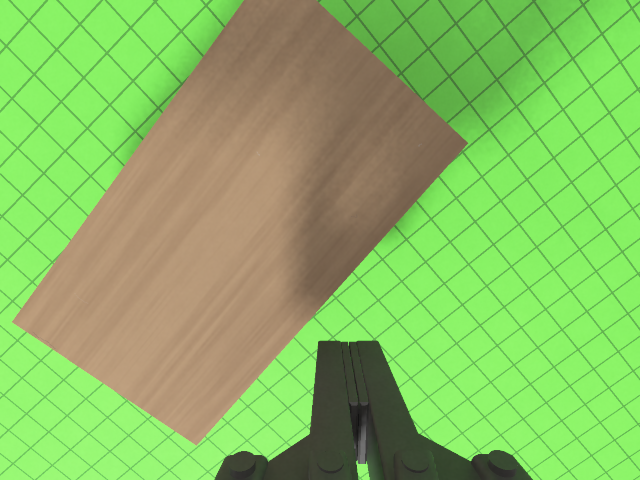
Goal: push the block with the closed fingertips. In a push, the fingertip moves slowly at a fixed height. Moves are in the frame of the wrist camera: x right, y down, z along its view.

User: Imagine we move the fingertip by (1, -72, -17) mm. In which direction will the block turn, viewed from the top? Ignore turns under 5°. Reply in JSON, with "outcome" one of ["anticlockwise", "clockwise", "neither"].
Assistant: {"outcome": "anticlockwise"}

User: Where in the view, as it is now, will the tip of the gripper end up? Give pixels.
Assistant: (356, 105)

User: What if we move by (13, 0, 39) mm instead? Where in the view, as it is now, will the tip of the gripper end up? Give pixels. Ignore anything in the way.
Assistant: (372, 334)

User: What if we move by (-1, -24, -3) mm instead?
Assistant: (344, 286)
